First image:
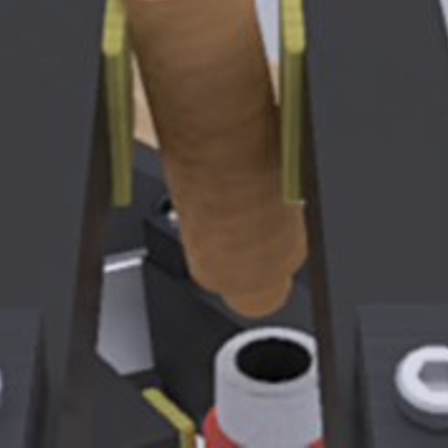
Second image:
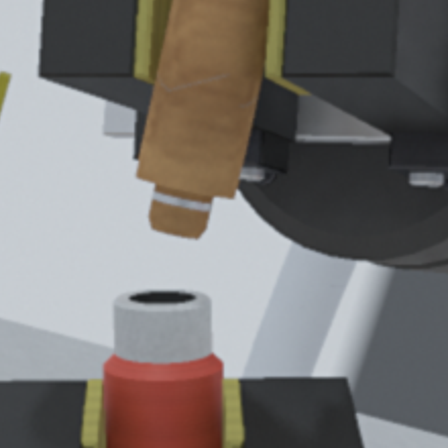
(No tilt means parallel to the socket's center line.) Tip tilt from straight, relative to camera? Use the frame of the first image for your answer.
8° away from the camera.
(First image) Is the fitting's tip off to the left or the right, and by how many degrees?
The right, 10°
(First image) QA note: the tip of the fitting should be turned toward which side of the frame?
Left
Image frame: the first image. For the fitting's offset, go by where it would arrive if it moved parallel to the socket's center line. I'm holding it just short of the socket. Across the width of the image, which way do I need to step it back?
To the right.
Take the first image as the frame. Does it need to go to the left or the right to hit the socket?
right
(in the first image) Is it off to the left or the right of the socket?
left
